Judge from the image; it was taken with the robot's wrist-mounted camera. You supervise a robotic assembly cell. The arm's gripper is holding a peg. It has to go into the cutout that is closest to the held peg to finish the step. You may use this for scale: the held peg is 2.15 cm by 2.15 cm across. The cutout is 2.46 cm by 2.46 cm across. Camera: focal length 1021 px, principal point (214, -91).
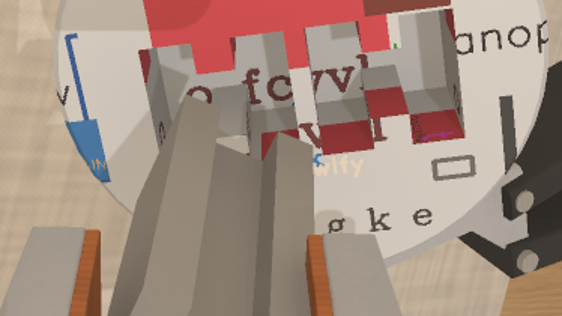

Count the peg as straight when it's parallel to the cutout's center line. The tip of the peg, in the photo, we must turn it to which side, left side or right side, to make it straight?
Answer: left

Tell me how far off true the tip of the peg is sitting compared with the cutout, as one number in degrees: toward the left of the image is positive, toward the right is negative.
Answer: -3°

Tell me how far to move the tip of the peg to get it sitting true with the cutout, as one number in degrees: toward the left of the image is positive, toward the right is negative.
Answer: 3°

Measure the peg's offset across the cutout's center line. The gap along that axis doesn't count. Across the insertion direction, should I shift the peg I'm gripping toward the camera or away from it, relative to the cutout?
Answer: I should shift it toward the camera.

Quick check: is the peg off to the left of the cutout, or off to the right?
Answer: It's off to the right.

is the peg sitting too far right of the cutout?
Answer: yes

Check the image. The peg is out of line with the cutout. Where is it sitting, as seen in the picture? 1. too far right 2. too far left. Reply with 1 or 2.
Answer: 1

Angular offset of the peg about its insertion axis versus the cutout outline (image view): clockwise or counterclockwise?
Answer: clockwise
